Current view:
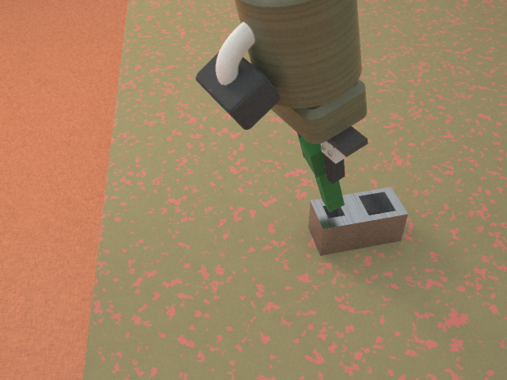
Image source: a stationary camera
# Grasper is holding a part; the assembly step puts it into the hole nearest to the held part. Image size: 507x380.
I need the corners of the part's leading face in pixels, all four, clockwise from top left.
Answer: (322, 200), (336, 192), (344, 205), (329, 212)
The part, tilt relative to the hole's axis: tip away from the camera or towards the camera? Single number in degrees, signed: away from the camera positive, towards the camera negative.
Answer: +18.8
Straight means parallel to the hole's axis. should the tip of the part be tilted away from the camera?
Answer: no
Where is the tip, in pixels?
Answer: (333, 202)
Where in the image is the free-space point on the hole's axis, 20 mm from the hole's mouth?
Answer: (335, 195)
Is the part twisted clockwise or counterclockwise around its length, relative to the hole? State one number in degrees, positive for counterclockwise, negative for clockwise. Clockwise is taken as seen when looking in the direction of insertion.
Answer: +7.4
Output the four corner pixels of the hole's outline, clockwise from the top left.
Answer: (323, 206), (339, 203), (345, 215), (328, 218)
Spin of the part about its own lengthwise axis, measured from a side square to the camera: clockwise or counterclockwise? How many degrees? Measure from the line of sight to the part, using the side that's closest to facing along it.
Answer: counterclockwise, 13.8°
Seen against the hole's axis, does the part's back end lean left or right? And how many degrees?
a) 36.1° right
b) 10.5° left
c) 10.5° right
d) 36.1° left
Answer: b
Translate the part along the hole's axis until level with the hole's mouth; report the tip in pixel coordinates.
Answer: (332, 212)
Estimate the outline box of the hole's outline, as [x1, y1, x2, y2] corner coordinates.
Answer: [323, 203, 345, 218]
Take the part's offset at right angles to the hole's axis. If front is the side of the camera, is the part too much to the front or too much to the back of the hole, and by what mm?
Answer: Too much to the front, 3.0 mm.
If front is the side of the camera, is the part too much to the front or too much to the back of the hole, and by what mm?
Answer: Too much to the front, 3.0 mm.
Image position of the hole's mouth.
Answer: (334, 210)
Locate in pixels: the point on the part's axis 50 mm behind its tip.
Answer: (325, 174)
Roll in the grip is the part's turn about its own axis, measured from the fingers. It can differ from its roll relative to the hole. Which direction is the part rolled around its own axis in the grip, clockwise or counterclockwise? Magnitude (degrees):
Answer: clockwise, 11.8°
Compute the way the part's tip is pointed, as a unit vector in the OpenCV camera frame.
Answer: [0.25, 0.50, 0.83]
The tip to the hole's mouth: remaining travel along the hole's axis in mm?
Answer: 13.3 mm
